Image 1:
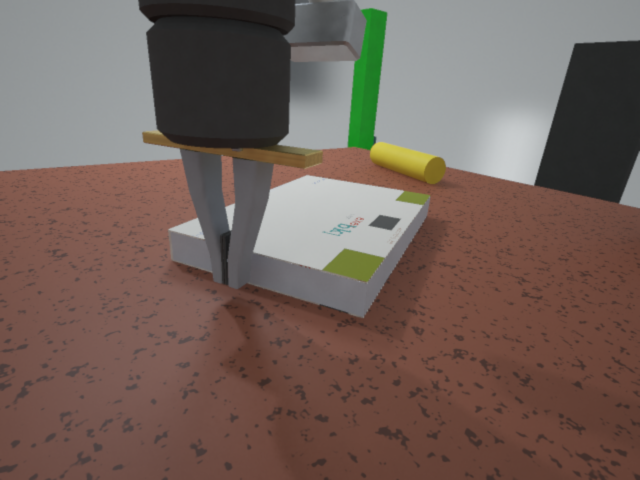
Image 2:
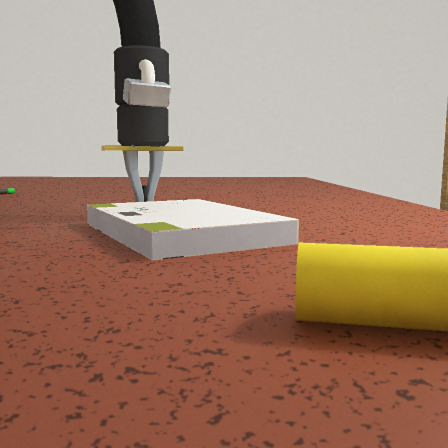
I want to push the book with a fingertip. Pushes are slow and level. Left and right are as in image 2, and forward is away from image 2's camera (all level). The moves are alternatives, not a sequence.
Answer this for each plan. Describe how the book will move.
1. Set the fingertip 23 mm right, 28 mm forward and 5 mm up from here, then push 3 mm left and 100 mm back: It slides, and turns counterclockwise by about 10° (seen from above).
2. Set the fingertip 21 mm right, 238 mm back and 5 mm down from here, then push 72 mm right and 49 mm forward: It slides, and turns counterclockwise by about 25° (seen from above).
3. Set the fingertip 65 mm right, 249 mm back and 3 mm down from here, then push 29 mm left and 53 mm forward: It slides, and turns clockwise by about 10° (seen from above).
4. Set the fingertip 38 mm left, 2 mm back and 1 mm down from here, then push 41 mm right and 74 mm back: It slides, and turns counterclockwise by about 5° (seen from above).
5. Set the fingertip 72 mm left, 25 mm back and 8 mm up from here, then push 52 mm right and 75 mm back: It slides, and turns counterclockwise by about 15° (seen from above).
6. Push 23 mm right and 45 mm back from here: It slides along with almost no turn.
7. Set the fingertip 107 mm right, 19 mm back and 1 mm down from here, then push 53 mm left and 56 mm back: It slides, and turns counterclockwise by about 15° (seen from above).
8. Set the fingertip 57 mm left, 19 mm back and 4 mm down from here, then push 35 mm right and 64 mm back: It slides, and turns counterclockwise by about 10° (seen from above).
